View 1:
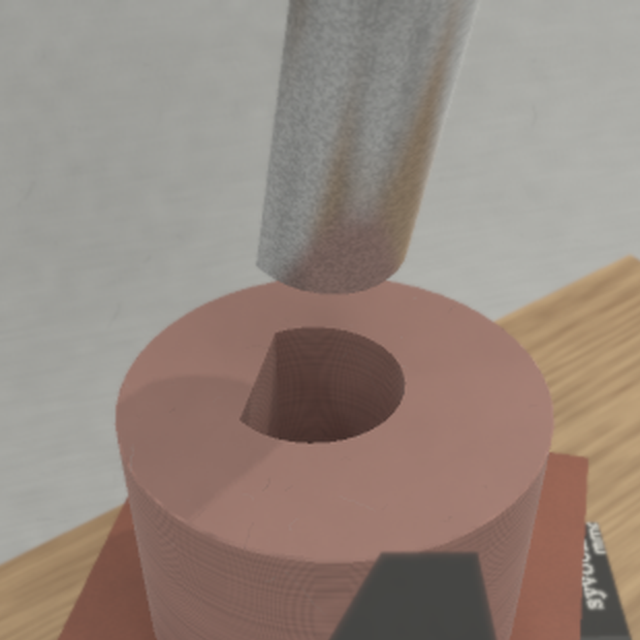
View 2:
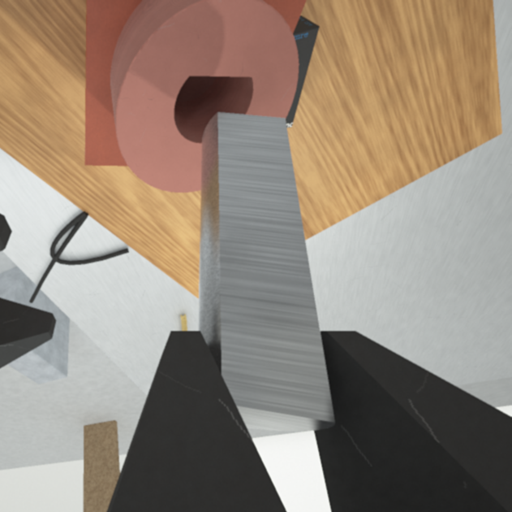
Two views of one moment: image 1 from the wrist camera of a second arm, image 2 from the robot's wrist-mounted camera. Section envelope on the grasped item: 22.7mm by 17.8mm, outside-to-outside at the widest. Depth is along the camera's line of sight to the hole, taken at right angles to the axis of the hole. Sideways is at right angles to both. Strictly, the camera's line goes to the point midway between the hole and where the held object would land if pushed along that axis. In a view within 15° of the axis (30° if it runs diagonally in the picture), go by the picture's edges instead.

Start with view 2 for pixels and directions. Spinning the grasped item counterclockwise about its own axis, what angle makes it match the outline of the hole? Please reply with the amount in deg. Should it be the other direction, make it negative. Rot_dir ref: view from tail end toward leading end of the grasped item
-1
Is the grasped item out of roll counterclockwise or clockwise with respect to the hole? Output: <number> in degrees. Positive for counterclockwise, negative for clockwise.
1
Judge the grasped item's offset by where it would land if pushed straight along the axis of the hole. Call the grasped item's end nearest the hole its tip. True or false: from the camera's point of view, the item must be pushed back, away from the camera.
False
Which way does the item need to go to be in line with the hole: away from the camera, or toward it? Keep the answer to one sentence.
It needs to go toward the camera.
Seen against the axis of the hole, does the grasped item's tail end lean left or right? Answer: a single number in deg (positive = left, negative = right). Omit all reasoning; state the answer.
14
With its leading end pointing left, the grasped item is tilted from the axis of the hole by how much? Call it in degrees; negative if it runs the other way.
-14
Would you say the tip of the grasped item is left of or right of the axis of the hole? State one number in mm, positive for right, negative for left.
2.2
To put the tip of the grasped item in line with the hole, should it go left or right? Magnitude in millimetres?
2.2 mm left
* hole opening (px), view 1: (313, 381)
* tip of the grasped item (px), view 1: (322, 229)
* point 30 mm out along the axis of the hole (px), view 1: (311, 187)
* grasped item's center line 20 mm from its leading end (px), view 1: (347, 95)
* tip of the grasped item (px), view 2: (241, 136)
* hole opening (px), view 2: (212, 104)
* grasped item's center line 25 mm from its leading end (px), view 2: (245, 196)
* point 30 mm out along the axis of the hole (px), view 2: (237, 147)
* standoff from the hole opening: 22.1 mm
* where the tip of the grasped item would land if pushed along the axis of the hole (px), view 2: (222, 106)
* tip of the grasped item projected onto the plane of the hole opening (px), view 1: (322, 366)
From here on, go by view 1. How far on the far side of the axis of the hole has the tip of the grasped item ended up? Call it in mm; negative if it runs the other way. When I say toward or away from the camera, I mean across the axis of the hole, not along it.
3.6
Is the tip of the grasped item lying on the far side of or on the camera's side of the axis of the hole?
far side
